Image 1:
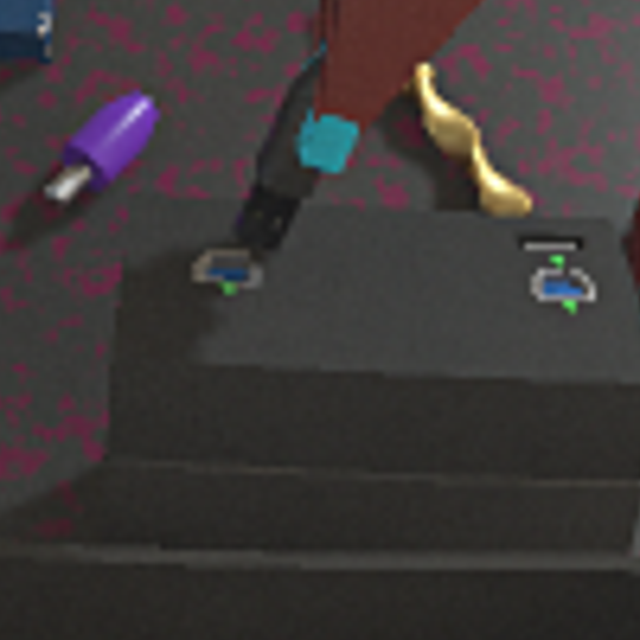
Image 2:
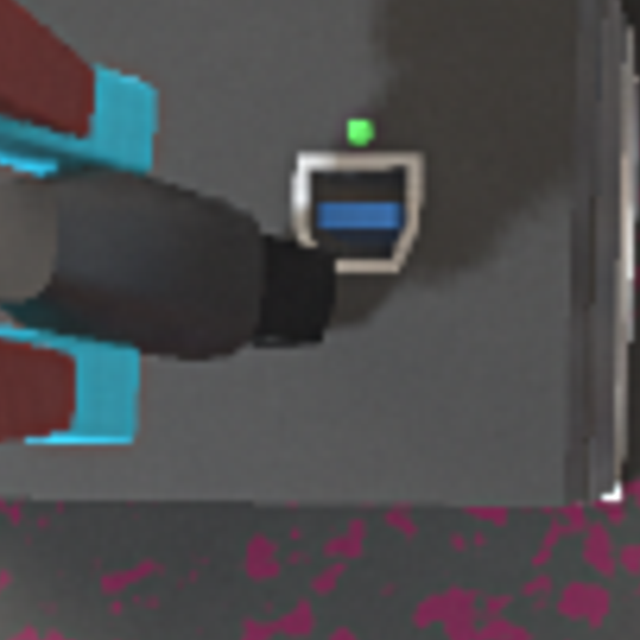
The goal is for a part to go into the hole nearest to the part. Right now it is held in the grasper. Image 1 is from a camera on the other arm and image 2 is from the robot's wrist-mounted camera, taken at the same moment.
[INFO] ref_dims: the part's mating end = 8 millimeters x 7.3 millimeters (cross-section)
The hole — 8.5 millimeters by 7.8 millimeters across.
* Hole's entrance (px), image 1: (227, 268)
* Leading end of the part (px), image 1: (255, 233)
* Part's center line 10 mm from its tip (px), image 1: (277, 187)
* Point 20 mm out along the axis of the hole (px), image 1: (235, 163)
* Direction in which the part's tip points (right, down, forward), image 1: [-0.35, 0.83, 0.44]
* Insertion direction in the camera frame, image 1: [-0.04, 0.92, 0.40]
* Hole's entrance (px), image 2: (356, 213)
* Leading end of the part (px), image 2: (293, 301)
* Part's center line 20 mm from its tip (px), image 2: (145, 268)
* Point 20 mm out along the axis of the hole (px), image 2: (299, 177)
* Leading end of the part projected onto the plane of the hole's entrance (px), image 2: (300, 304)
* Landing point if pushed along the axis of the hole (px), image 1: (253, 246)
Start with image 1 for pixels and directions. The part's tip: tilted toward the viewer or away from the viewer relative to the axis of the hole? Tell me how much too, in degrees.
2 degrees away
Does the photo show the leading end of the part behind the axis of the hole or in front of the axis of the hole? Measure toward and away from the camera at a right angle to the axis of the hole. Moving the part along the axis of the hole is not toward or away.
Behind
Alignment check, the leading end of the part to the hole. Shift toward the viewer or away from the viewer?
Toward
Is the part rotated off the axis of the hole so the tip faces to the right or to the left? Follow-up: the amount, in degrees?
18 degrees left
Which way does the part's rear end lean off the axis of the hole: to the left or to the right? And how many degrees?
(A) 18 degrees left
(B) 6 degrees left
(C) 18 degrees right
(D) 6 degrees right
C
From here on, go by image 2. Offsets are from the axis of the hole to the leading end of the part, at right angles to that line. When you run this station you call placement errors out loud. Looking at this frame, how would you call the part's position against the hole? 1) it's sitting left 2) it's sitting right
1
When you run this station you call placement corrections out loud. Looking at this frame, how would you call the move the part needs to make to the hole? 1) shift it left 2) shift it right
2
